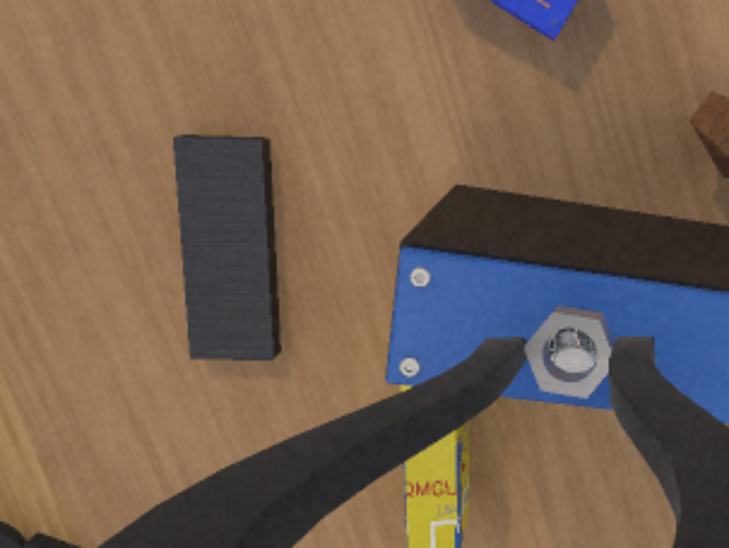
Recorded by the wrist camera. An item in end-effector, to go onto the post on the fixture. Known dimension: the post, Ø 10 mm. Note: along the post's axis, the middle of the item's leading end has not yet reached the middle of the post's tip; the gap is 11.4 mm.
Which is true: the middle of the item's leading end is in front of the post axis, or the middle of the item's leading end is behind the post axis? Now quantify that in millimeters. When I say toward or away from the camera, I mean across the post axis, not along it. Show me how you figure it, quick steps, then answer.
Leading end at (574, 346), post at (573, 367)
Gap along the axis ≈ 11.4 mm
Pushed straight on, it lands at (573, 331)
Its miss has a component of 36.0 px toward the viewer
Scale that way ≈ 4.34 px/mm
Offset = 36.0 / 4.34 = 8.3 mm
Answer: in front, 8.3 mm

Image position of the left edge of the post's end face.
(551, 369)

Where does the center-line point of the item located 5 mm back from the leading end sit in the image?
(571, 351)

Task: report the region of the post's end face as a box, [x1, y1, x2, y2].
[551, 346, 595, 388]
